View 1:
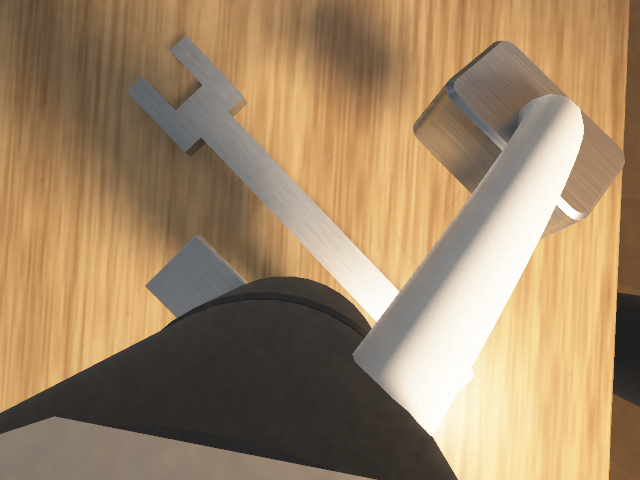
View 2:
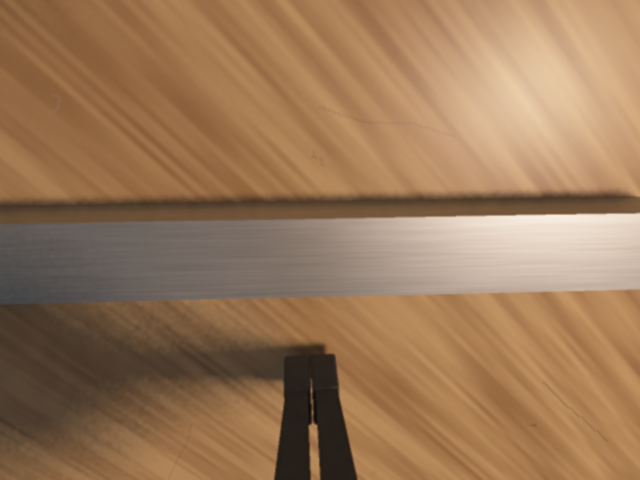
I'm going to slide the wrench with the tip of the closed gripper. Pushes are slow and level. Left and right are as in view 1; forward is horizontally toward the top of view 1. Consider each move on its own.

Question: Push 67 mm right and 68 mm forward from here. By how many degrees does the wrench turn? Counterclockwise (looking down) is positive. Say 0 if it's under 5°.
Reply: 31

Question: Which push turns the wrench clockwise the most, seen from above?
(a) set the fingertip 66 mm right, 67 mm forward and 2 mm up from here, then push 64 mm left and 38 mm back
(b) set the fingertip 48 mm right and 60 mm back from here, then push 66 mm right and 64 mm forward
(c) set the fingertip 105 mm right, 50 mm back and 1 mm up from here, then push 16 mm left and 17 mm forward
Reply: (a)

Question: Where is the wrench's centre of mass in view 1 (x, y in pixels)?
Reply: [295, 209]

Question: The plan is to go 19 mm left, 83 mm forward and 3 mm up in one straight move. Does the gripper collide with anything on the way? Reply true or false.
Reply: true

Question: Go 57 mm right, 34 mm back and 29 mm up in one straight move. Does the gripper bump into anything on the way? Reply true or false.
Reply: false

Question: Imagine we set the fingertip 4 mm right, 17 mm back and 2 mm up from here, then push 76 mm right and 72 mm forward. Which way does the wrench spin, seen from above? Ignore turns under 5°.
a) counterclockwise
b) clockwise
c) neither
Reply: a
